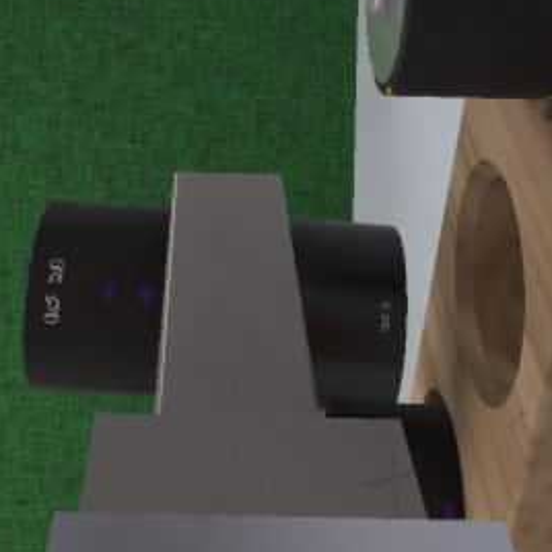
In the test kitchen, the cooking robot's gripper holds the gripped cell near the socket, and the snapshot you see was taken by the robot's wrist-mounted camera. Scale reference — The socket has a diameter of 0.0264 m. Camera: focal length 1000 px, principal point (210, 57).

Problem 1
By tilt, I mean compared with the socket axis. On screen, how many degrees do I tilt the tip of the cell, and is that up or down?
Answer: 3°, up
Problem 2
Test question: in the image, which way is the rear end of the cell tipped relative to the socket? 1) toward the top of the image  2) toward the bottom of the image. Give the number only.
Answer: 1
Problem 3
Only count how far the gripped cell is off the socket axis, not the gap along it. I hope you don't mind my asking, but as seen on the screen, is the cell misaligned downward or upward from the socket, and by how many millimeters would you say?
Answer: Downward, 5.1 mm
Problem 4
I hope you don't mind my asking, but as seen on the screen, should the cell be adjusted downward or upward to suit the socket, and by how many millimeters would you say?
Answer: Upward, 5.1 mm
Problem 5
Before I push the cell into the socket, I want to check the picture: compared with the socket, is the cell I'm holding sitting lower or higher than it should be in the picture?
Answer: lower
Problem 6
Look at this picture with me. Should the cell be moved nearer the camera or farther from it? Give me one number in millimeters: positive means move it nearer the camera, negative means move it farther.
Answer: +18.1 mm
